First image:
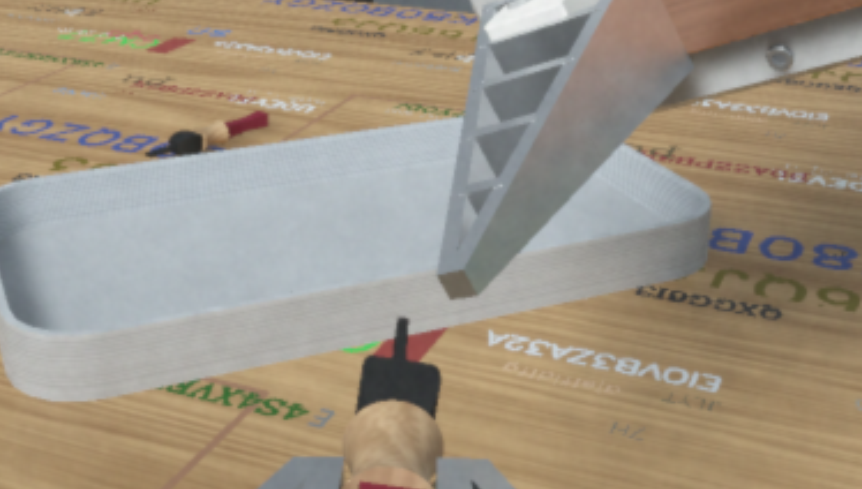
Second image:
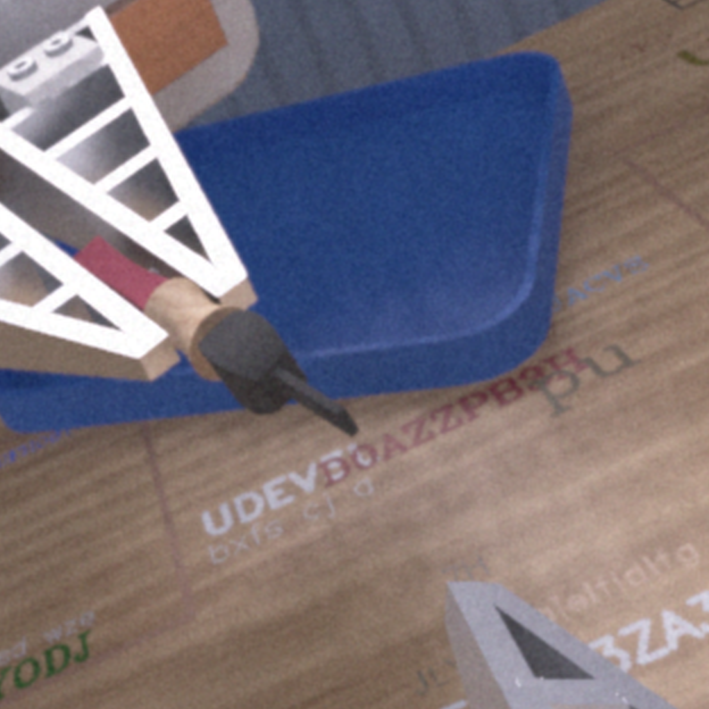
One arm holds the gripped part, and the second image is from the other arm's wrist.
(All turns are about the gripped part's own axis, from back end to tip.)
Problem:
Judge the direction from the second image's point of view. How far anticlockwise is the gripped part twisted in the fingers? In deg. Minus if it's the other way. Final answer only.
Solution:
8
